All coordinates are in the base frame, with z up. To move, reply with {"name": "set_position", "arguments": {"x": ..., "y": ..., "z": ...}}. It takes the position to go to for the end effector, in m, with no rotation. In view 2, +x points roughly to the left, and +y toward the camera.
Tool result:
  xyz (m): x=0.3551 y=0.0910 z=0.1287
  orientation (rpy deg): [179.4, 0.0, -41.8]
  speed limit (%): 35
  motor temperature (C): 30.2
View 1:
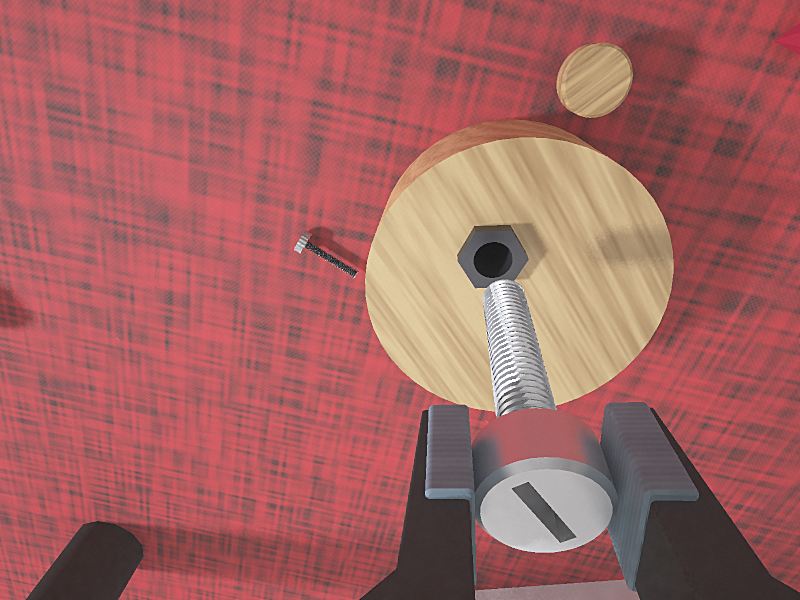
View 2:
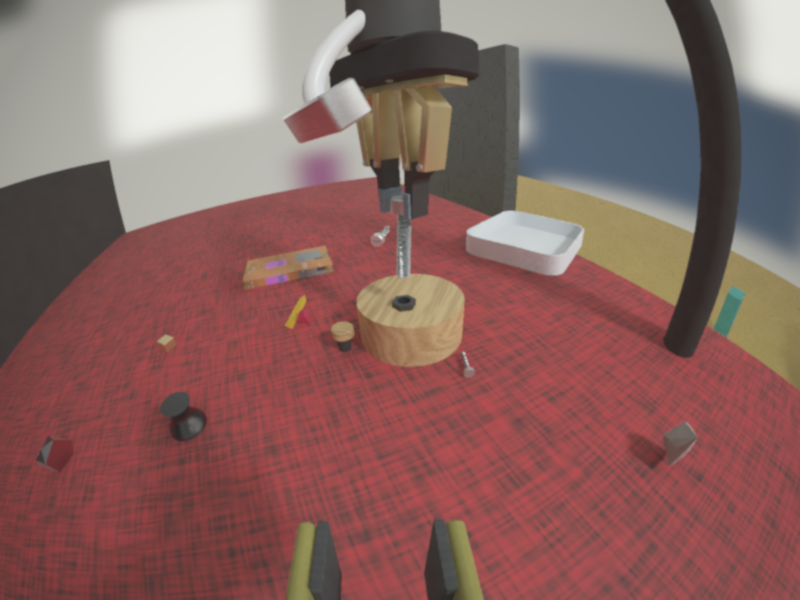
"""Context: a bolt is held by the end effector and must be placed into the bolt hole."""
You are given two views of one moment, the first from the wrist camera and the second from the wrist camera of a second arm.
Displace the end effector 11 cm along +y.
{"name": "set_position", "arguments": {"x": 0.3551, "y": 0.2010, "z": 0.1287}}

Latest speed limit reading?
35%
